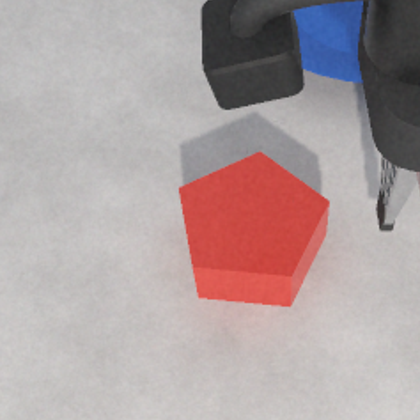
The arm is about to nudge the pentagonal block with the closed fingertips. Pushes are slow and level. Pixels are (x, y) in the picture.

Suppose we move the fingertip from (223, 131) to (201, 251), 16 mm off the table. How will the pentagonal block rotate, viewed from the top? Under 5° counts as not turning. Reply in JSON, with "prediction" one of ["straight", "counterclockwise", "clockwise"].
{"prediction": "counterclockwise"}
